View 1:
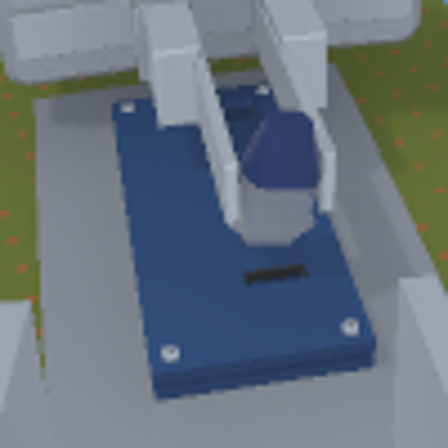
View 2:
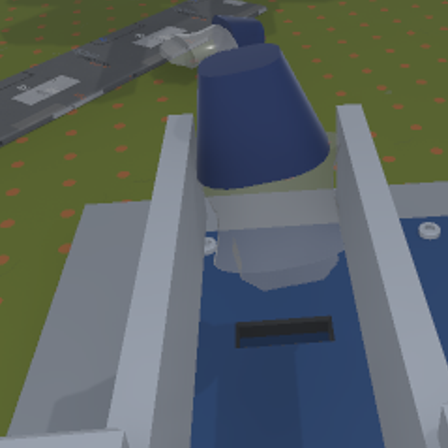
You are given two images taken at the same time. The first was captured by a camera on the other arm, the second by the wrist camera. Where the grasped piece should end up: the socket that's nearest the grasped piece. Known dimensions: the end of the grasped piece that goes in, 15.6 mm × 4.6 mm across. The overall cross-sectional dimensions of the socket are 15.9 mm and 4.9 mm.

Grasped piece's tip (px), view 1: (267,241)
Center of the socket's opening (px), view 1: (275,274)
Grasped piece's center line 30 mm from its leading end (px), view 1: (285,148)
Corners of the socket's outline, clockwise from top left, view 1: (244,272), (302,264), (306,276), (247,284)
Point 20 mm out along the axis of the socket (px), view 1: (274,215)
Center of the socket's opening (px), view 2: (284,331)
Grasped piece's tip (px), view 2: (293,279)
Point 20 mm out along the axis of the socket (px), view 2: (278,241)
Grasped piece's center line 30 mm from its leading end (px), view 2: (252,113)
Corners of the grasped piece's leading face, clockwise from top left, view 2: (263,279), (322,268), (324,279), (263,291)
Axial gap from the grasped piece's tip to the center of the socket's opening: 11.9 mm
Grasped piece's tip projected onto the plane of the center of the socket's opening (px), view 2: (295,330)
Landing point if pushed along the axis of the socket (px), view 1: (267,275)

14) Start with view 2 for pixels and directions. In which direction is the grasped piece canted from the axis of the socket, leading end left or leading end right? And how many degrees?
Right, 8.9°

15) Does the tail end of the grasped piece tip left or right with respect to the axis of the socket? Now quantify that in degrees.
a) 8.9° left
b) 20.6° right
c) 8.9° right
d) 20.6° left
a

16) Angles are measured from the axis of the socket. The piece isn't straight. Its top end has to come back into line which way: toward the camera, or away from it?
toward

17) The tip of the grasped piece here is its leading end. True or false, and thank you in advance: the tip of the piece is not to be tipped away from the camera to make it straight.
False

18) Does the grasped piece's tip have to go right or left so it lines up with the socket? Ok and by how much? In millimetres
Left, 2.0 mm

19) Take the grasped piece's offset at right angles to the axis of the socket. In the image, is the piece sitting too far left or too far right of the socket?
Right

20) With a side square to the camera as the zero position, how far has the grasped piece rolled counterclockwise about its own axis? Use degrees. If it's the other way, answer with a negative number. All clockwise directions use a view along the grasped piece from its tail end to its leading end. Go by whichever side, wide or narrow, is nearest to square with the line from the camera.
-5.4

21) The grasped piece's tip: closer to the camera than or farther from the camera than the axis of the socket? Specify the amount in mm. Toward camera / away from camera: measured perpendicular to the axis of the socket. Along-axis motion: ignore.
0.0 mm

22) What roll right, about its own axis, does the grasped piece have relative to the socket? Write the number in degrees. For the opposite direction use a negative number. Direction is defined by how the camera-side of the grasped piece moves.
0.0
